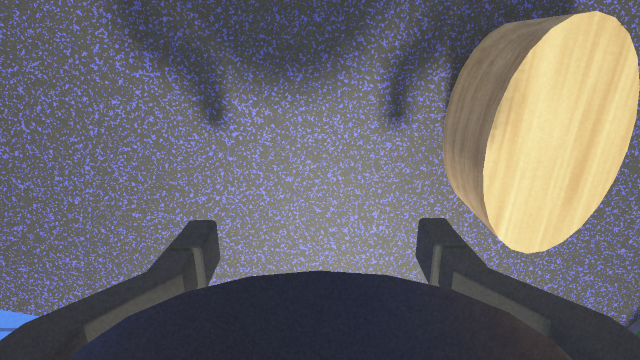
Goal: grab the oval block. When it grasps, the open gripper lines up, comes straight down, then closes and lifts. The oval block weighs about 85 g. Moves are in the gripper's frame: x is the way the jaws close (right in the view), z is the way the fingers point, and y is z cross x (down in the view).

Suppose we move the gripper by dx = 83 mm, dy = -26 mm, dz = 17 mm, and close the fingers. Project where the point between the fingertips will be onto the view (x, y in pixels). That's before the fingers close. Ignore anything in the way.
(550, 147)

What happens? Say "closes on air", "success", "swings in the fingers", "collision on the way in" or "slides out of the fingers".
success

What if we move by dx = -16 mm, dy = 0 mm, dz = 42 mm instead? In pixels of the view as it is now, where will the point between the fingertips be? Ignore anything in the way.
(280, 192)
